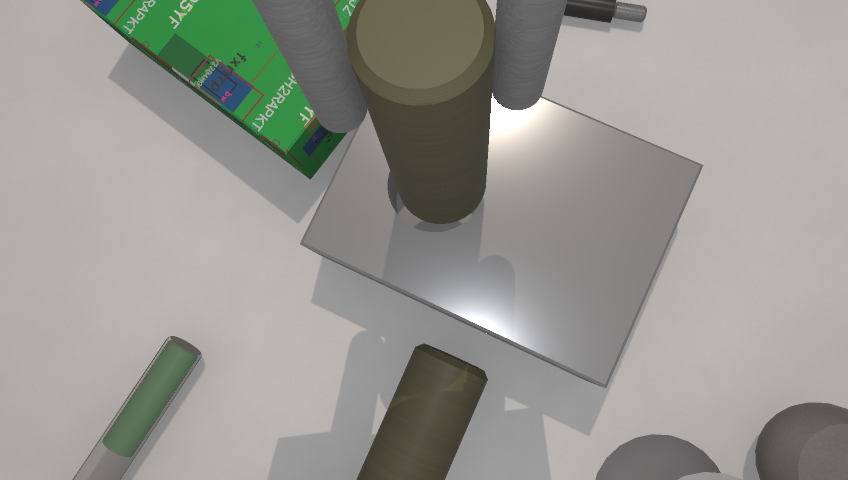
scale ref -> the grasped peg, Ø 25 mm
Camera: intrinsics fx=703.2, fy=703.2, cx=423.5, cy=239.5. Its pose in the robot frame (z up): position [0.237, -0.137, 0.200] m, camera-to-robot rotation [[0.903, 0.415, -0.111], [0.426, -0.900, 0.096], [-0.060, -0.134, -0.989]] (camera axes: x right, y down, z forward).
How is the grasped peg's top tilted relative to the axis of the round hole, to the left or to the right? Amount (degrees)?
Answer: 0°
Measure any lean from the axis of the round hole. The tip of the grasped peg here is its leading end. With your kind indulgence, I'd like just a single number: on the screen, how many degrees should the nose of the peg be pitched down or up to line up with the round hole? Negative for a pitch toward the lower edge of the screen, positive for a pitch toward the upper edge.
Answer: +5°
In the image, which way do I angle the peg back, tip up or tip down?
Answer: Tip up
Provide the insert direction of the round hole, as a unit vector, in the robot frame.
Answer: [0.00, 0.00, -1.00]
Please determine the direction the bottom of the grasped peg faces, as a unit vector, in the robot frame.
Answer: [0.04, -0.07, -1.00]
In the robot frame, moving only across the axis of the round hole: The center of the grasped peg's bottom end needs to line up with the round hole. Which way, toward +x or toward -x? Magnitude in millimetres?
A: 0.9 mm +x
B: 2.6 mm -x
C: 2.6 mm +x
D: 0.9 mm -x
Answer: B
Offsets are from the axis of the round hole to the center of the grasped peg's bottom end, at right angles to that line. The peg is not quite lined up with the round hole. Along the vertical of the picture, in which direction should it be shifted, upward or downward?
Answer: Upward
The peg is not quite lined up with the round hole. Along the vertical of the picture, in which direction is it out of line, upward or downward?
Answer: Downward
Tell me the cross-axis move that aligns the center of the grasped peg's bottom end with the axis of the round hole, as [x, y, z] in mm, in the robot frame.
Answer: [-2.6, 0.3, 0.0]
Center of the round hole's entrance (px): [435, 184]
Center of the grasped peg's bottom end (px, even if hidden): [441, 182]
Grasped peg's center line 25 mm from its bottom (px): [437, 153]
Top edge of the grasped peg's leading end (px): [441, 147]
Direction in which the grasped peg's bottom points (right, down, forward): [0.07, 0.21, 0.97]
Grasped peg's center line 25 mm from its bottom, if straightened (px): [438, 161]
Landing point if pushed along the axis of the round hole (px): [442, 189]
